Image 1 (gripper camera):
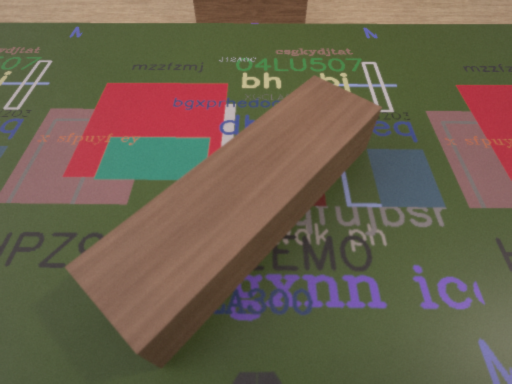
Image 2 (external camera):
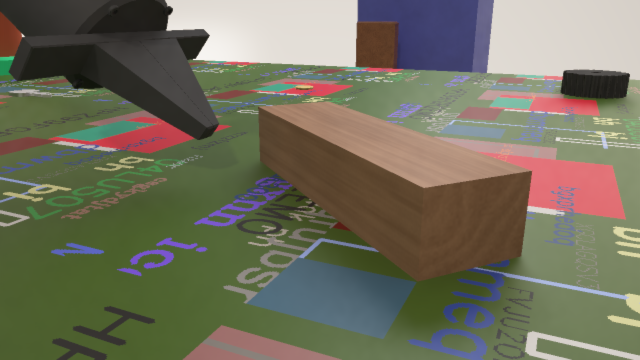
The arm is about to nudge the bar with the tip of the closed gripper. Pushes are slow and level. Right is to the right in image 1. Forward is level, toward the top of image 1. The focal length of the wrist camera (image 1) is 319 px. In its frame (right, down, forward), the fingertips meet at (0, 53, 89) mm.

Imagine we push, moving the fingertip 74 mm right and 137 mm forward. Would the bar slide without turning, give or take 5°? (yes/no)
yes
